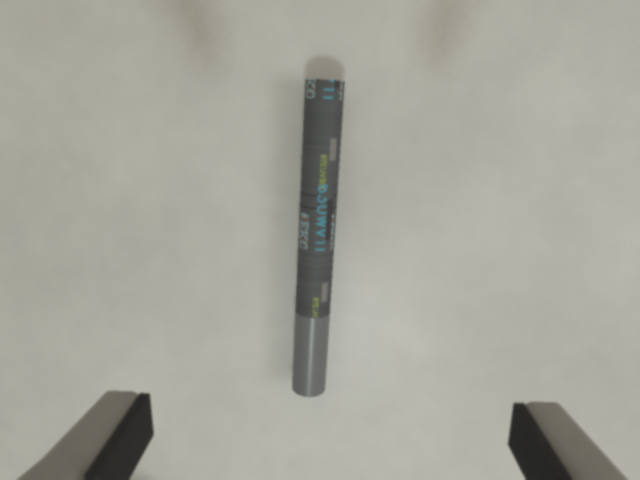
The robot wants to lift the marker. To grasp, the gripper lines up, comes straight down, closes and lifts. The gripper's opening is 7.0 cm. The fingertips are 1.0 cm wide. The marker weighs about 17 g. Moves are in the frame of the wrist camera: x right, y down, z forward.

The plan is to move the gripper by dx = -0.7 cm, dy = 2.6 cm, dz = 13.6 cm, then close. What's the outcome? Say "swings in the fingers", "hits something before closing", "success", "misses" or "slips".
success

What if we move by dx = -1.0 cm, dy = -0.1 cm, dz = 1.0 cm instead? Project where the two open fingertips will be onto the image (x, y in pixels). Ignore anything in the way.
[125, 390] and [445, 398]

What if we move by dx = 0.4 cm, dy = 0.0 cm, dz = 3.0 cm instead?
[210, 371] and [479, 377]

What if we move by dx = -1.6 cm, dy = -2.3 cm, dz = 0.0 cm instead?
[72, 297] and [426, 305]

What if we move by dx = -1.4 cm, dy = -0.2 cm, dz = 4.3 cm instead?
[157, 352] and [401, 357]

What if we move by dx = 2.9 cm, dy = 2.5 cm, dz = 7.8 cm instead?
[307, 402] and [502, 408]
